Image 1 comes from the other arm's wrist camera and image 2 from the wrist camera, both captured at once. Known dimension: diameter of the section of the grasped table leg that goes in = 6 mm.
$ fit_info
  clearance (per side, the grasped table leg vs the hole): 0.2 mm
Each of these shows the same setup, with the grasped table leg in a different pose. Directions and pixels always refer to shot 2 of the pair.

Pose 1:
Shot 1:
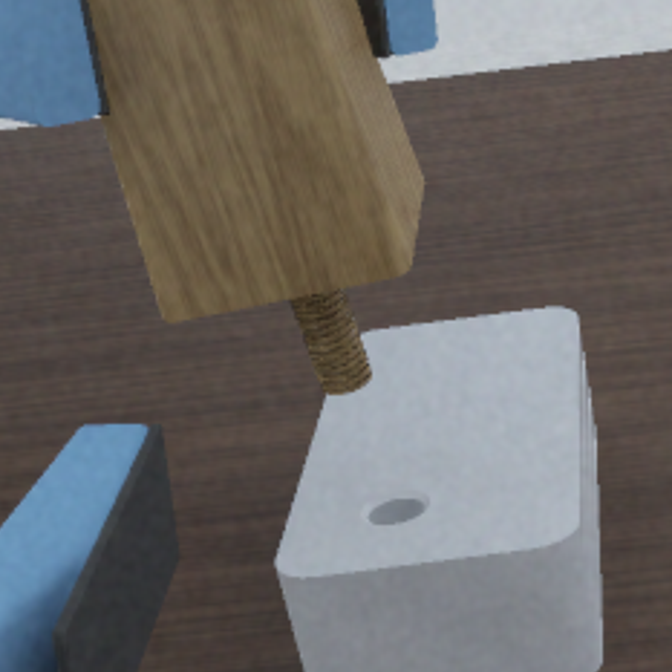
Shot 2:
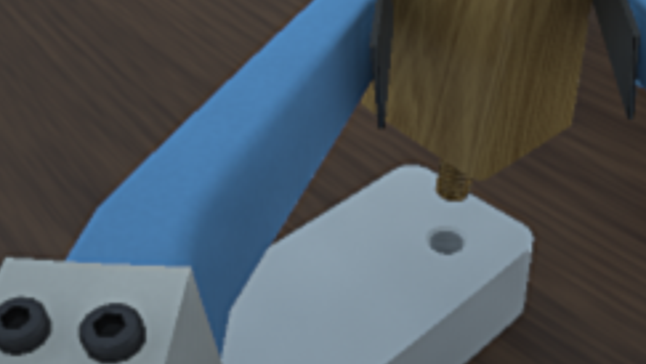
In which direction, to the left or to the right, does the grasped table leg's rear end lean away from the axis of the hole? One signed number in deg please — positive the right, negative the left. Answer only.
6

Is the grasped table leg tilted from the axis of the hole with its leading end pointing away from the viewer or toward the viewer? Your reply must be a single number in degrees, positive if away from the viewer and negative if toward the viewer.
-1

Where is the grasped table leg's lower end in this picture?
(451, 192)

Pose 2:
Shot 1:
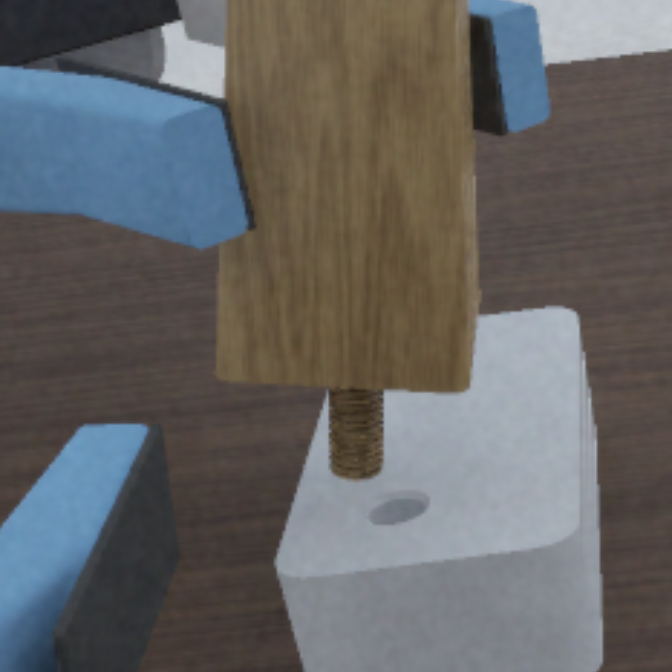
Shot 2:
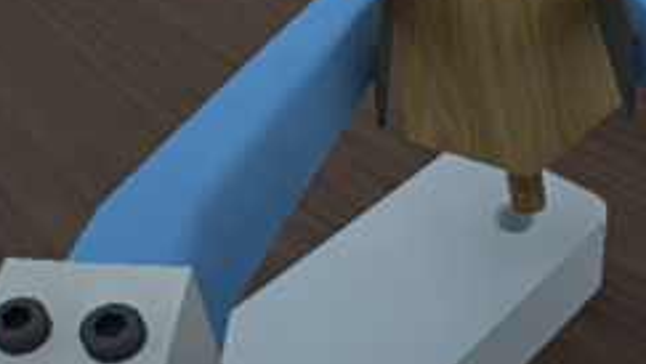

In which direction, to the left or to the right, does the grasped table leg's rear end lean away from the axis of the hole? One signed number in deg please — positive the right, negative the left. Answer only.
-8

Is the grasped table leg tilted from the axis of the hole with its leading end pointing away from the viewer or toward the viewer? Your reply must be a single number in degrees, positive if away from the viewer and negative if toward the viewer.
-9

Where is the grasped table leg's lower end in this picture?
(529, 206)

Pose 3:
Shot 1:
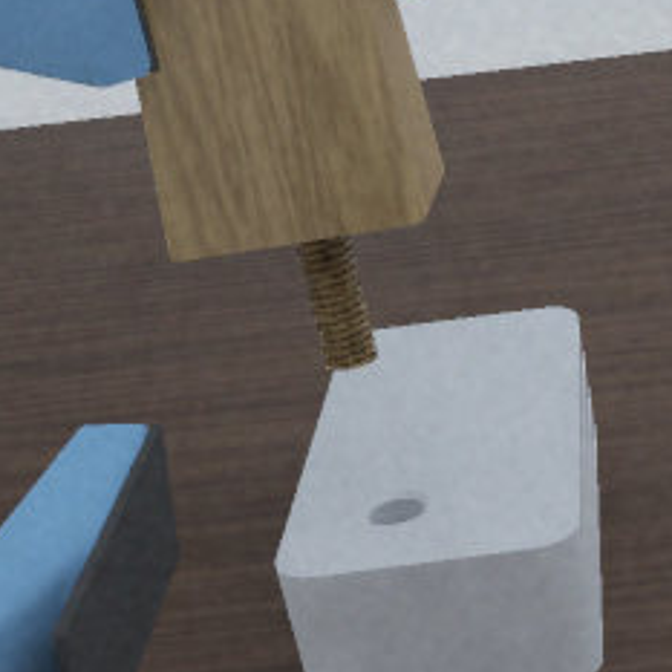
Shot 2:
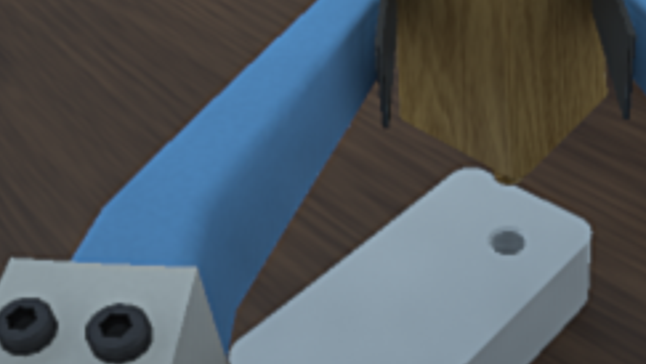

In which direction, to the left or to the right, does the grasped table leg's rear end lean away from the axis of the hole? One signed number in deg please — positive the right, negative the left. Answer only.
-2

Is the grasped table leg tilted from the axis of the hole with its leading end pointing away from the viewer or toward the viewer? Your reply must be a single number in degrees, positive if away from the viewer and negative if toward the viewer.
5

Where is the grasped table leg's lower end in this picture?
(509, 174)

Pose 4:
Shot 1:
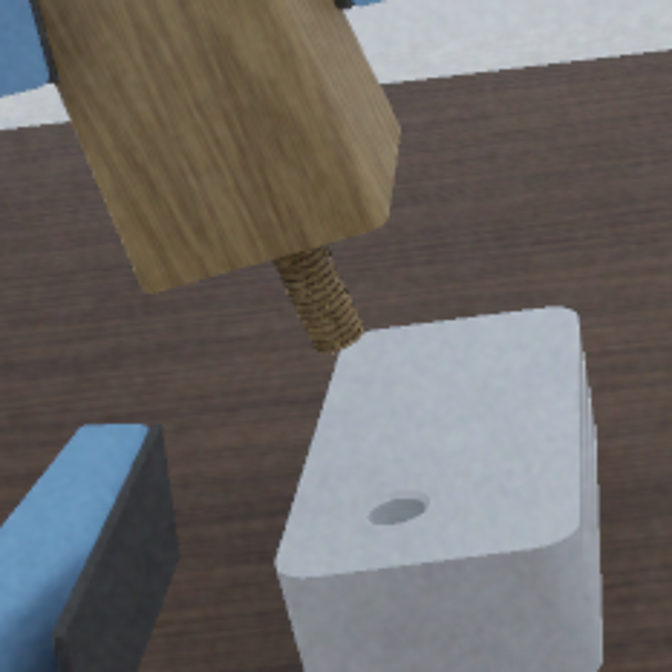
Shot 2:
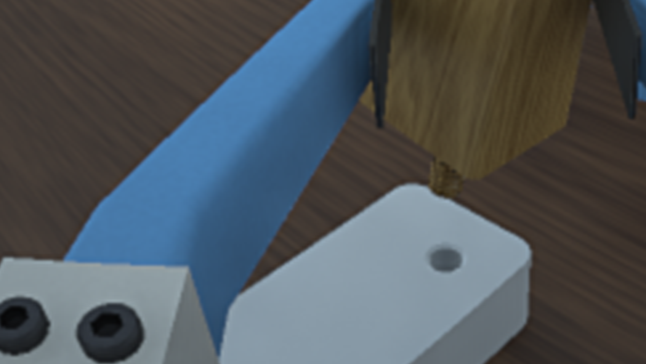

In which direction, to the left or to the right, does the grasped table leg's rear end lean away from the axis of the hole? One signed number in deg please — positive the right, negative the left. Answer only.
11

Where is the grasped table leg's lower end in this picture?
(444, 188)
